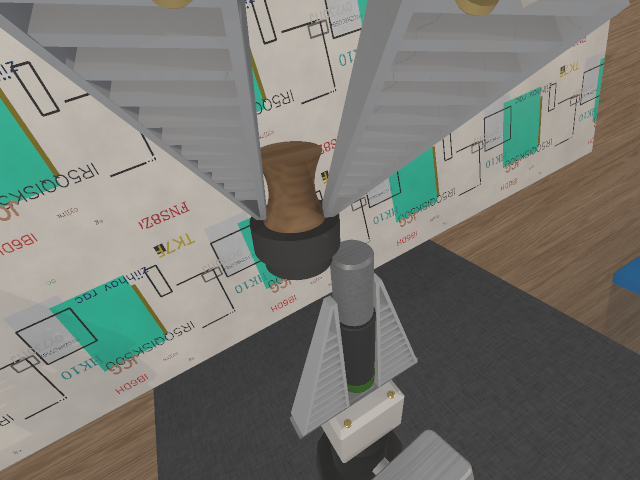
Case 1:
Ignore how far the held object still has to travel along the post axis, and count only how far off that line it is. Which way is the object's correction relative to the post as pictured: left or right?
Right

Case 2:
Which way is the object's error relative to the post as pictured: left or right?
Left

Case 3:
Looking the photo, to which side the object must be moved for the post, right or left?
Right

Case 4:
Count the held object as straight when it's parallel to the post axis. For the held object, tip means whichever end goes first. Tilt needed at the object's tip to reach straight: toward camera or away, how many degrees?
Away, 7°

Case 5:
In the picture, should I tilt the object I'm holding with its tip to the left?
No

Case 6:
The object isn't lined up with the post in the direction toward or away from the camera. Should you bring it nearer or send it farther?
Farther

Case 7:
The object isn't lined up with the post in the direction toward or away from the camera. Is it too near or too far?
Too near
